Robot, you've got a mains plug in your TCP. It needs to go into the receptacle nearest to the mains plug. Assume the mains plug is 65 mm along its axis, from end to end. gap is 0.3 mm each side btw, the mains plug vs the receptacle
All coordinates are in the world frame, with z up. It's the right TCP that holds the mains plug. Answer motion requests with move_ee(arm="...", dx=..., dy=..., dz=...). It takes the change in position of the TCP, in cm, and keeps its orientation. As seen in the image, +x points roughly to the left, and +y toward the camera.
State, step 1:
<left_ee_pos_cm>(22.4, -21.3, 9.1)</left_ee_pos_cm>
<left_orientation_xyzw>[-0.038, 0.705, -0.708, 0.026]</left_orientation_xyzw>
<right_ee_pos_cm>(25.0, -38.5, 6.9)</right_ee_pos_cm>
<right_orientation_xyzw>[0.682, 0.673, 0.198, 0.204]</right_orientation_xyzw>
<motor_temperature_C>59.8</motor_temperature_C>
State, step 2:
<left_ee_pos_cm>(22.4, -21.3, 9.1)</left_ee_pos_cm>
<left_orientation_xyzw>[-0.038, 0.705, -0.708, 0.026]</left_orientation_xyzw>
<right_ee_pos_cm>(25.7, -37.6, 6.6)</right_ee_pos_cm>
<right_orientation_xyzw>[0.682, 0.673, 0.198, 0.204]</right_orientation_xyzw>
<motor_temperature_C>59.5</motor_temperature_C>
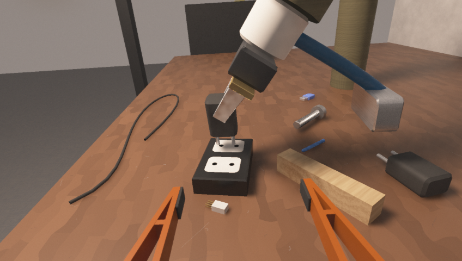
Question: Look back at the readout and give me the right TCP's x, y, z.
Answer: (25.7, -37.6, 6.6)
